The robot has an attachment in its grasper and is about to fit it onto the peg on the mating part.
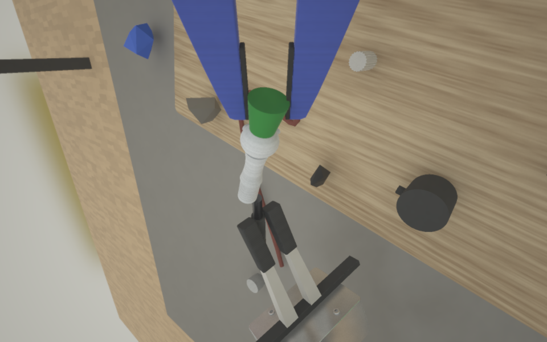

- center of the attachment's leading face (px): (247, 195)
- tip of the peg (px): (256, 198)
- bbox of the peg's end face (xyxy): [251, 193, 262, 202]
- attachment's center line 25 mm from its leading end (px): (253, 167)
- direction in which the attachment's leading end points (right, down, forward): [-0.20, 0.62, 0.76]
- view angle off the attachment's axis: 35°
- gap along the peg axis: 2.5 mm
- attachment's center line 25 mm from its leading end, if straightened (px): (244, 167)
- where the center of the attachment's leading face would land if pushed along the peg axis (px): (247, 198)
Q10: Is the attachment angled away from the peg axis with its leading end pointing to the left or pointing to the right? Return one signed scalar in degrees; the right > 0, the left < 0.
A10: -11
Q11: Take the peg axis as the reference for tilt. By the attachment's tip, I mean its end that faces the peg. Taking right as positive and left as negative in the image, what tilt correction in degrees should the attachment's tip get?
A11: 11°
